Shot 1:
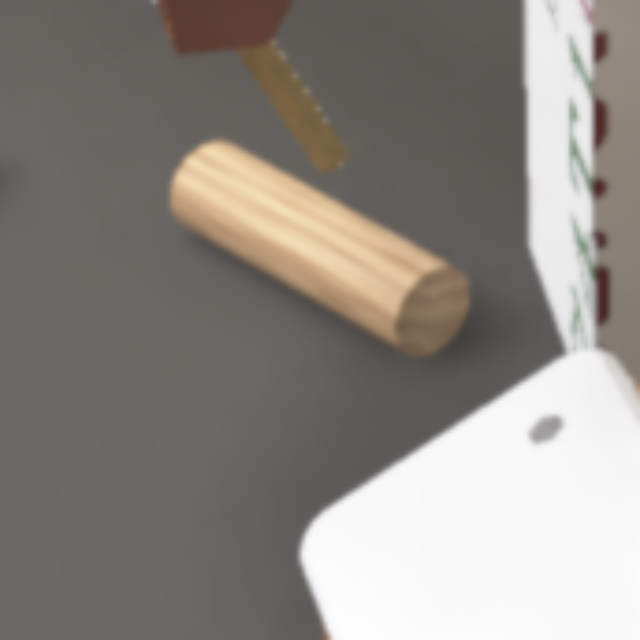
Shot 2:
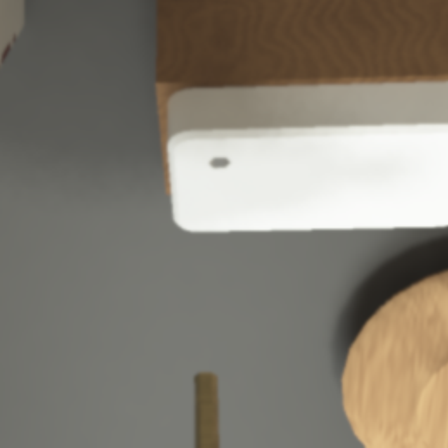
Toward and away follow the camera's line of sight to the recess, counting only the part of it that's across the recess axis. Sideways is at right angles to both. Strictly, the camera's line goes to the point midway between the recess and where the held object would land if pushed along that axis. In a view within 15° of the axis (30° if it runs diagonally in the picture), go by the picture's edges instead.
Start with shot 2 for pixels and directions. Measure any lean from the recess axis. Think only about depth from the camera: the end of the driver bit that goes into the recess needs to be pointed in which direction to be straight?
Toward the camera

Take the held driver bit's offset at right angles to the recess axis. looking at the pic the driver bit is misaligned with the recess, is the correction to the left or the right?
to the right

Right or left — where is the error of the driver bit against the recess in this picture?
Left

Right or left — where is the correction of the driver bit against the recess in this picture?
Right
